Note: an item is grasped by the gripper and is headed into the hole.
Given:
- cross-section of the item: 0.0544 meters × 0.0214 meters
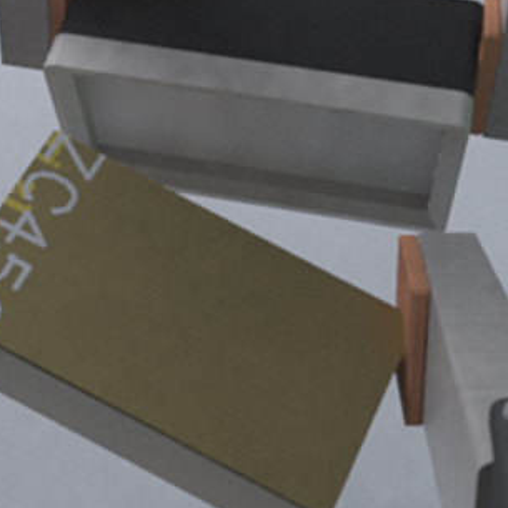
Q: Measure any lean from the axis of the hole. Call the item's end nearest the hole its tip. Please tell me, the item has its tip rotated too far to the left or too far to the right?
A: Too far to the right.
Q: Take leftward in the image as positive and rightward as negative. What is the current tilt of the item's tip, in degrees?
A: -13.6°
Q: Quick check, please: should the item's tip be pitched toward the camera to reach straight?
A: No
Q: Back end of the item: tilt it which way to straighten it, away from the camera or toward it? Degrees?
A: Toward the camera, 2.9°
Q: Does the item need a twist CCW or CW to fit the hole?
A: It needs a 12.4° twist CCW.
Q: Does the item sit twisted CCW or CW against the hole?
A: It sits twisted 12.4° CW.
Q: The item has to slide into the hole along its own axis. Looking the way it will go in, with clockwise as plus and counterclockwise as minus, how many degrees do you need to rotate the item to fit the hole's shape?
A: -12.4°
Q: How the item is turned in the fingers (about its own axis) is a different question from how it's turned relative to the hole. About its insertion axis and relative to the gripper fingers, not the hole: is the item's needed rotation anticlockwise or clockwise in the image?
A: anticlockwise
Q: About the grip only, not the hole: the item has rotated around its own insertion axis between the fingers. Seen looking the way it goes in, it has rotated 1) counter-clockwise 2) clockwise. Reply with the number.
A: 2
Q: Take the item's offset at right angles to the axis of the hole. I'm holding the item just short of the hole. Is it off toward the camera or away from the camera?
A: It's off toward the camera.
